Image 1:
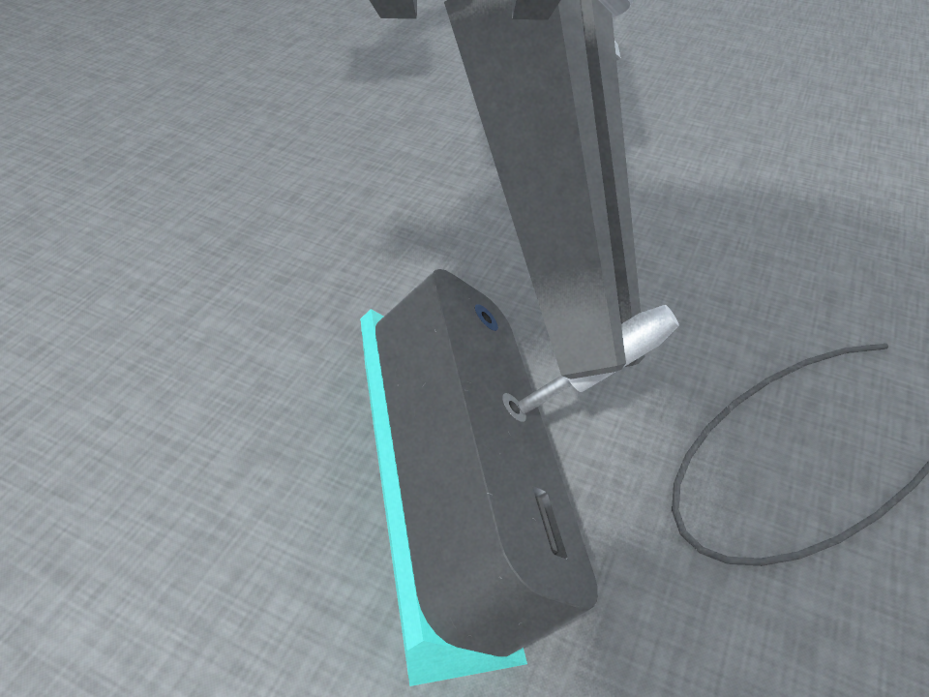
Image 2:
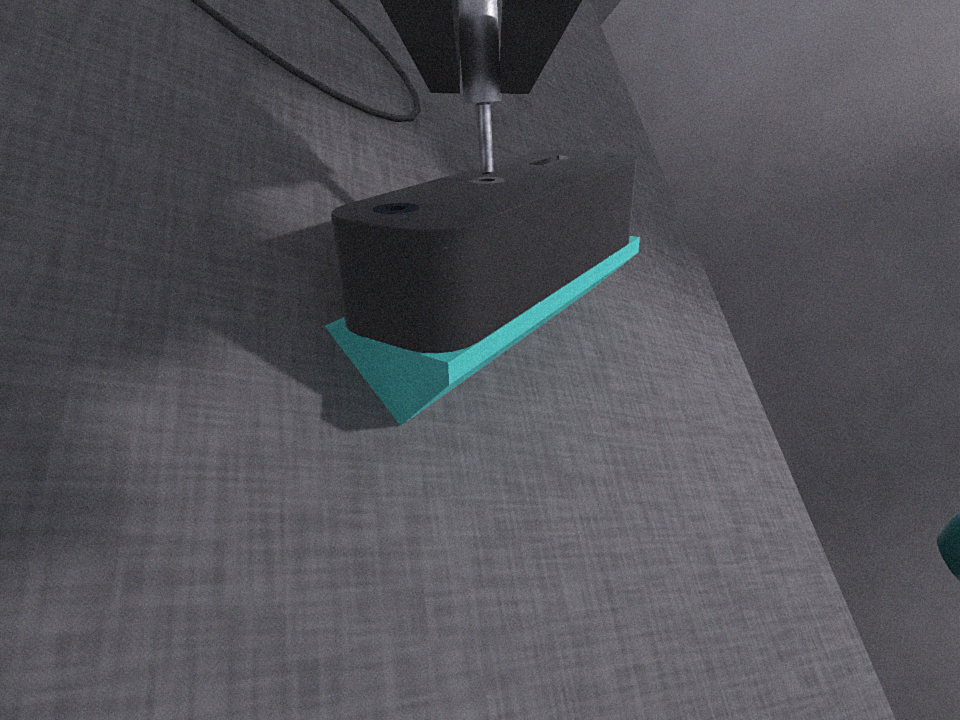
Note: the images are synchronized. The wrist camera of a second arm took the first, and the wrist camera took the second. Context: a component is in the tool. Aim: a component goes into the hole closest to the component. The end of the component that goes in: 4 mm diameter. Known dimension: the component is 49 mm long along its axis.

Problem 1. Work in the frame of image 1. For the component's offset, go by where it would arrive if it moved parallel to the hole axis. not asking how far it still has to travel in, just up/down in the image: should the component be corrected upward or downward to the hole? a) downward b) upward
b

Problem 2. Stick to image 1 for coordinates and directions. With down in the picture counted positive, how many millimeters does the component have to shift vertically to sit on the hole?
-1.4 mm

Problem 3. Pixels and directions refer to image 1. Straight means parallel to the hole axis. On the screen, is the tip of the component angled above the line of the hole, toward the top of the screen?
Yes

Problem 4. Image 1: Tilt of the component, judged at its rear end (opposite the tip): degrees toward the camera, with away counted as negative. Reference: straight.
-1.9°
